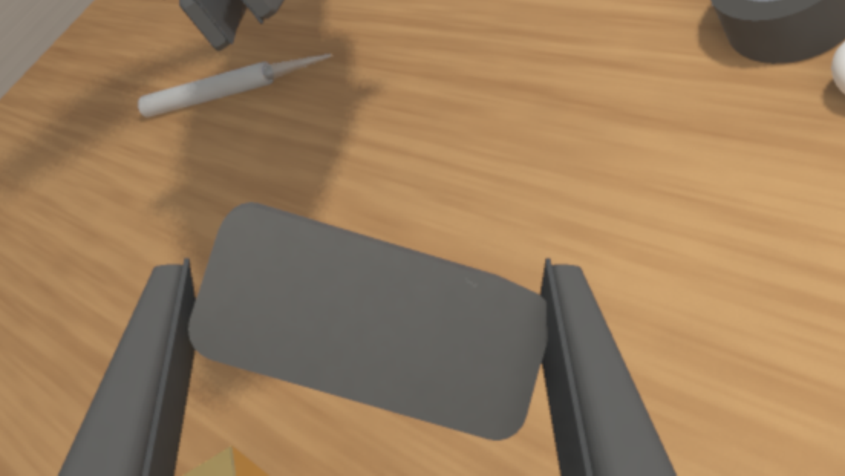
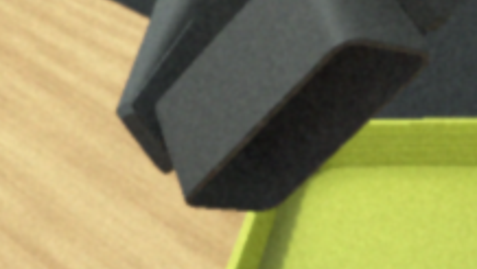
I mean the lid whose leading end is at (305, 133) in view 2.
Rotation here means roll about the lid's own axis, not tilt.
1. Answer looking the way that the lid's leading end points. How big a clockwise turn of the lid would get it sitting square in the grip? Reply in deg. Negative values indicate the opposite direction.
-17
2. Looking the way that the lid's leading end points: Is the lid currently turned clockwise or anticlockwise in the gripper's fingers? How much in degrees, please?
Clockwise, 17°
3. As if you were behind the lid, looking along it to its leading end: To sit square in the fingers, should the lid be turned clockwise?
No
